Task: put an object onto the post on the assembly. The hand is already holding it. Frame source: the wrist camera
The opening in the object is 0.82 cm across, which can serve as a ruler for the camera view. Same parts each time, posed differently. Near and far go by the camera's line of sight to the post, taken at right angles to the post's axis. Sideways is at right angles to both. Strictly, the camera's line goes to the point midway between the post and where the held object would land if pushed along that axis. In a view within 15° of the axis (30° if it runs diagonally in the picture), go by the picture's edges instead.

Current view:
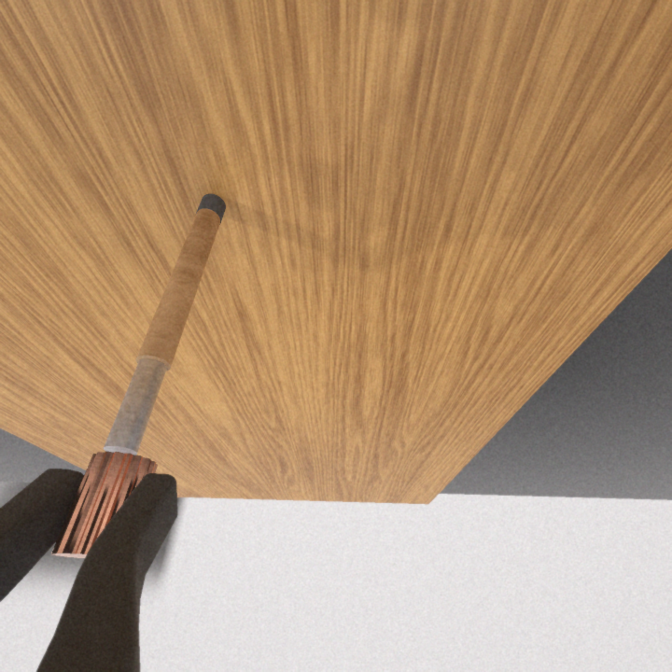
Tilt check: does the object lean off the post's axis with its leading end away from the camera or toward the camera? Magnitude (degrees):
0.0°
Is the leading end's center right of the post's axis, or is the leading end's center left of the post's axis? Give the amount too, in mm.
Right, 2 mm

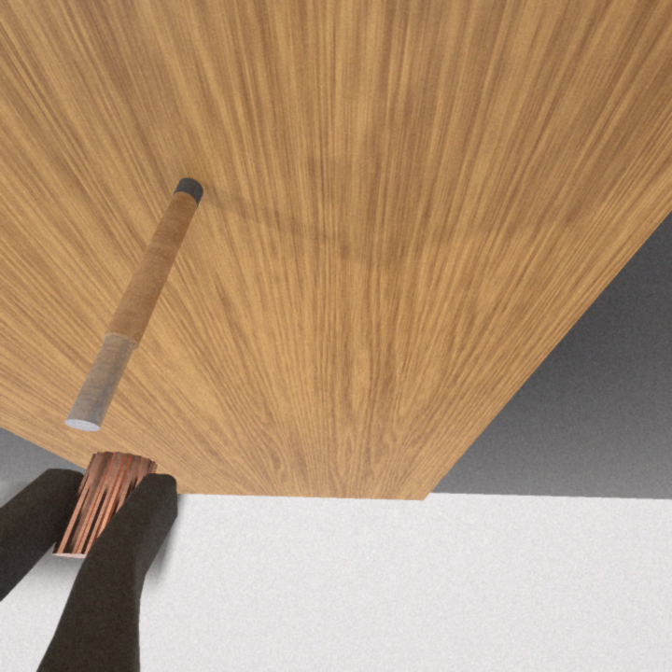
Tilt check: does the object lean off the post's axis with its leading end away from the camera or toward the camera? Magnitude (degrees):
0.0°
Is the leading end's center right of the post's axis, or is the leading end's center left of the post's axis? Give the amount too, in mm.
Right, 12 mm

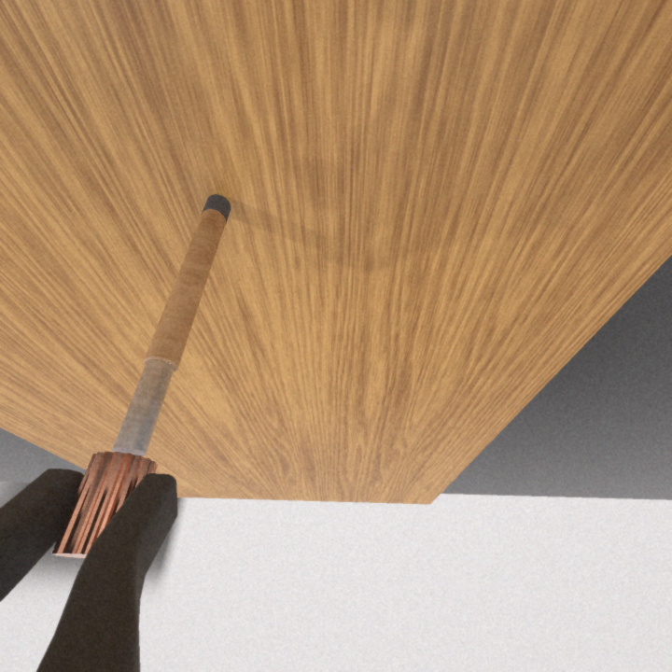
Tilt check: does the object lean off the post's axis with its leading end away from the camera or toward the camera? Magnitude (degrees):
0.0°
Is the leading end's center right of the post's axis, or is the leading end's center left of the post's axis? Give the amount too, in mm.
0 mm

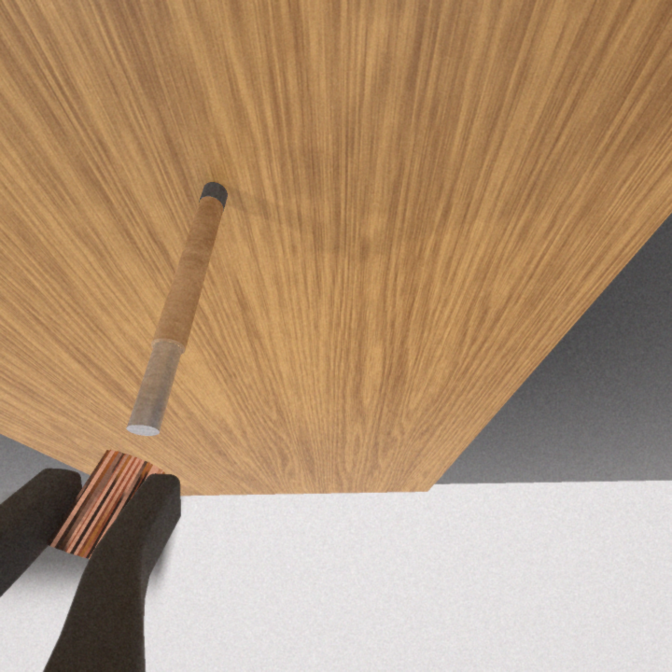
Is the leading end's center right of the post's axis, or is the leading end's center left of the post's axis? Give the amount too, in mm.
Right, 1 mm

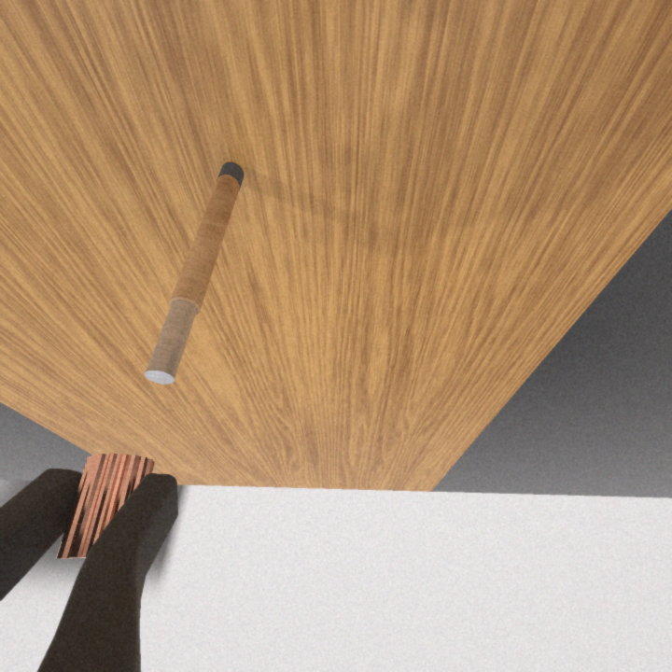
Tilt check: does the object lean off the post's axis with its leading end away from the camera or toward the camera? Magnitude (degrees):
Toward, 2.3°
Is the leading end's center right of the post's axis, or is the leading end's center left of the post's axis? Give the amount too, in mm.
Left, 2 mm

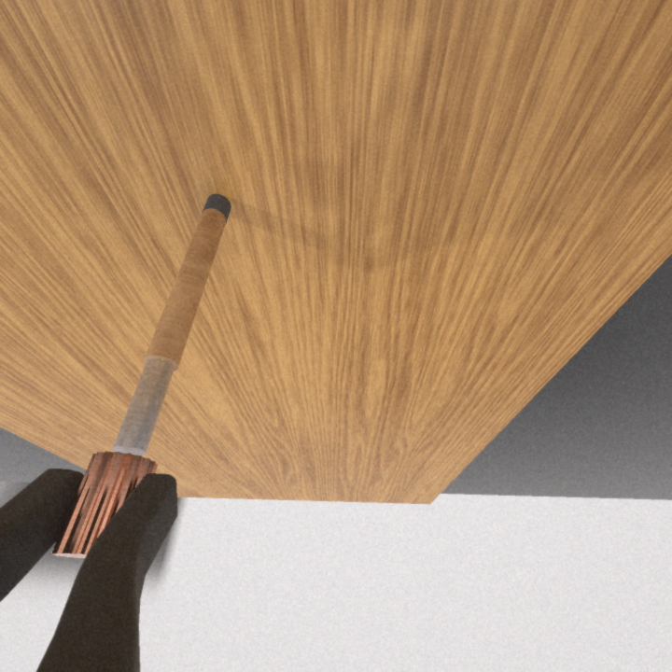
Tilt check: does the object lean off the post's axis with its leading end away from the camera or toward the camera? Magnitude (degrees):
0.0°
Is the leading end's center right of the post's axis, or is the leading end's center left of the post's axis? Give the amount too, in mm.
0 mm

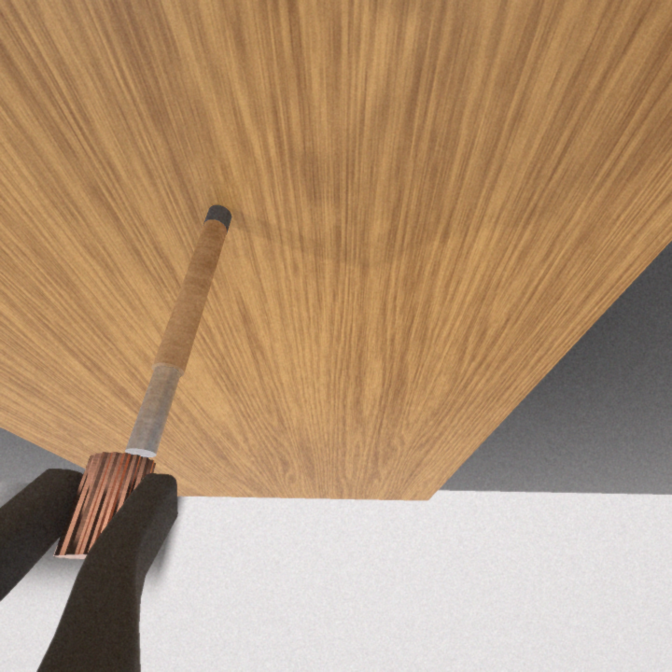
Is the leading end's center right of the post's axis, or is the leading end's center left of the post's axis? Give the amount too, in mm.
Left, 3 mm

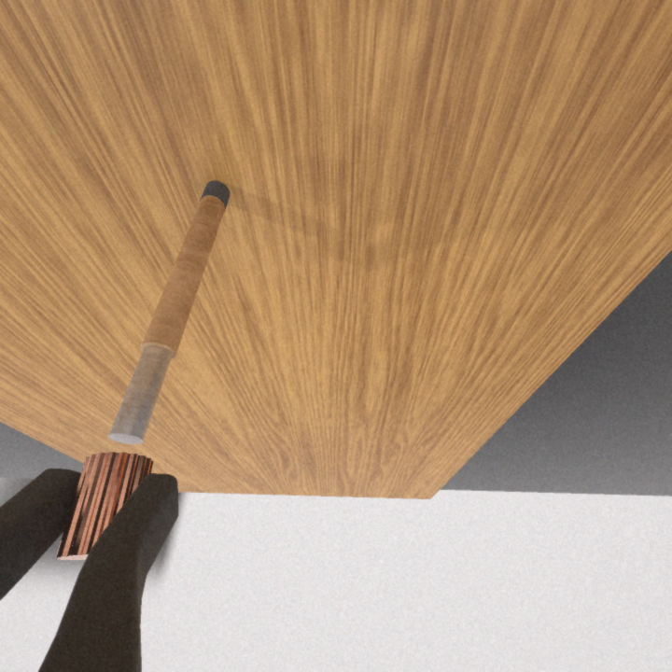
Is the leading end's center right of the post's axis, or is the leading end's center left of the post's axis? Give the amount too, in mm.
Right, 1 mm
